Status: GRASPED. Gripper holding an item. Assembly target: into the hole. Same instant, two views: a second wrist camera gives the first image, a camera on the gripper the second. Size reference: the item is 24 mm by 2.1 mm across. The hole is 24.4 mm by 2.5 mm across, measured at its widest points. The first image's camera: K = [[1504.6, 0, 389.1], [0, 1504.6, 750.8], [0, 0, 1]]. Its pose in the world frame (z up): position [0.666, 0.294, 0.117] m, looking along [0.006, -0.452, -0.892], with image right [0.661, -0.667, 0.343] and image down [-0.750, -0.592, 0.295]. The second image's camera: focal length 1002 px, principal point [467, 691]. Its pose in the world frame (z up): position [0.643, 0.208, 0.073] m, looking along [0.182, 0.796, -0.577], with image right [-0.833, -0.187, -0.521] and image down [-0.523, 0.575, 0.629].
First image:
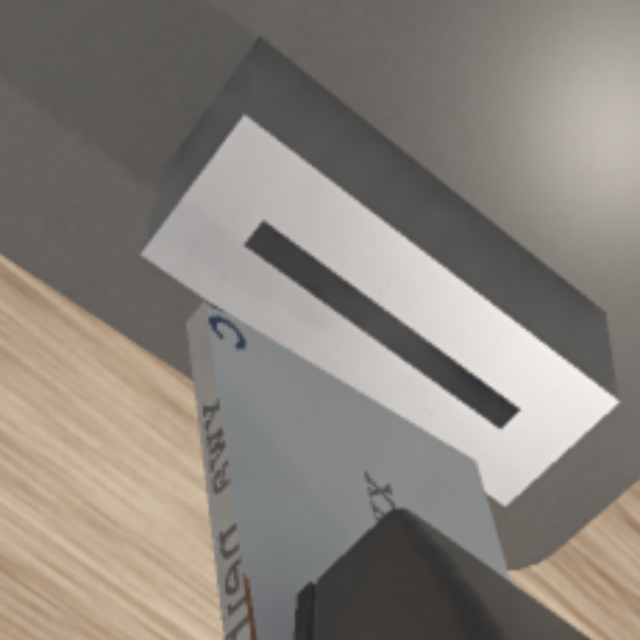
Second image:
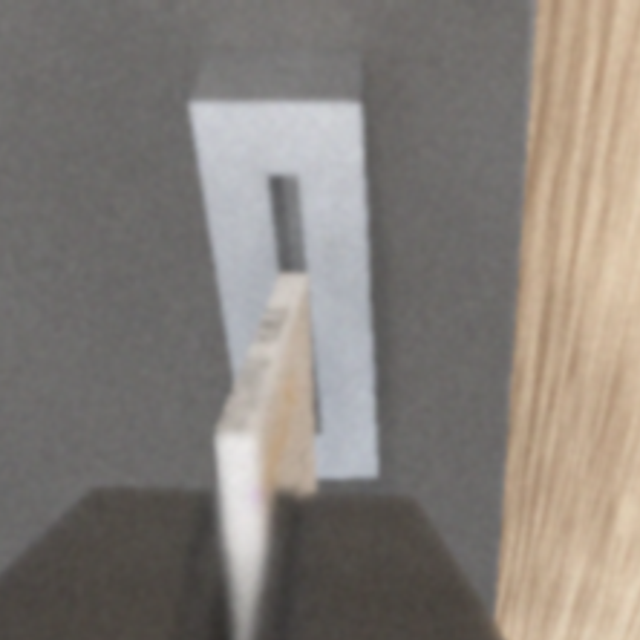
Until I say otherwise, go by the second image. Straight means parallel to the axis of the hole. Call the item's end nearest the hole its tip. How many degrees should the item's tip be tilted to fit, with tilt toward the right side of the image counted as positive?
-4°
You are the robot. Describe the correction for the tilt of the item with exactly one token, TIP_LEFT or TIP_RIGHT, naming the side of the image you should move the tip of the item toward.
TIP_LEFT
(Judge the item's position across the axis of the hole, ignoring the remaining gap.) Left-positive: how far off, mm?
-1.1 mm
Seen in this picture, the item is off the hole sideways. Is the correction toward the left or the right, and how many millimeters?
Toward the left, 1.1 mm
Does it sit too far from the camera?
Yes.
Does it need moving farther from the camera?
No.
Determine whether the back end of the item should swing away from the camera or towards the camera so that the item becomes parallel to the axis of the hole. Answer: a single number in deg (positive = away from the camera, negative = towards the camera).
11
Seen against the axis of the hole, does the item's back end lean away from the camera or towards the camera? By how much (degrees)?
towards, 11 deg
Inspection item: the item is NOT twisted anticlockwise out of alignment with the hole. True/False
True
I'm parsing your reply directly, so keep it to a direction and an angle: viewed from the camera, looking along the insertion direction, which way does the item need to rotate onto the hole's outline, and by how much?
counterclockwise 2°
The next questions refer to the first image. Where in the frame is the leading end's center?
[340, 394]
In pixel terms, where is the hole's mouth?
[388, 330]
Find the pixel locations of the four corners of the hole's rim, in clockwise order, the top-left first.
[263, 219], [522, 409], [500, 430], [243, 245]
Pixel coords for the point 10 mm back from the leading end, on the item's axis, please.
[361, 495]
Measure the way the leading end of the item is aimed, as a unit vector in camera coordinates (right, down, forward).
[-0.15, -0.79, 0.59]
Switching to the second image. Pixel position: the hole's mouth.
[297, 317]
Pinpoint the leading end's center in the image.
[301, 422]
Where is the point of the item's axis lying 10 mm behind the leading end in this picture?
[289, 472]
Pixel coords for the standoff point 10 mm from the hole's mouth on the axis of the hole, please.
[292, 378]
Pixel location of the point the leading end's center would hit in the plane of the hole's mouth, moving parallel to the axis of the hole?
[306, 353]
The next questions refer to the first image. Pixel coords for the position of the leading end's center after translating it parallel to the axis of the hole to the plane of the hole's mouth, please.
[347, 308]
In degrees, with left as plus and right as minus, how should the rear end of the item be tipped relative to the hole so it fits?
+10°
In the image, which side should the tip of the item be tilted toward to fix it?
Right
